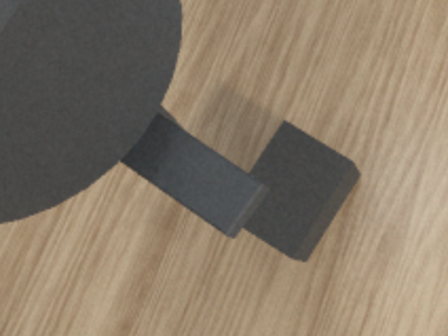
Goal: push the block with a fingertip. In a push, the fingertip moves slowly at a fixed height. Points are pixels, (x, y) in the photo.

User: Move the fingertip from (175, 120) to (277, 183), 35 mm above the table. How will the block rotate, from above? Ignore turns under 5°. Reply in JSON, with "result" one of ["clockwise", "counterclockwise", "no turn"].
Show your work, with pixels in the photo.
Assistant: In the photo, it goes mostly right.
The center of mass is at (295, 193). Projected to the push's height, it's at (290, 189).
The push's line passes through the center of mass.
Pushing right, through the center of mass, slides it with almost no turn.
Answer: {"result": "no turn"}
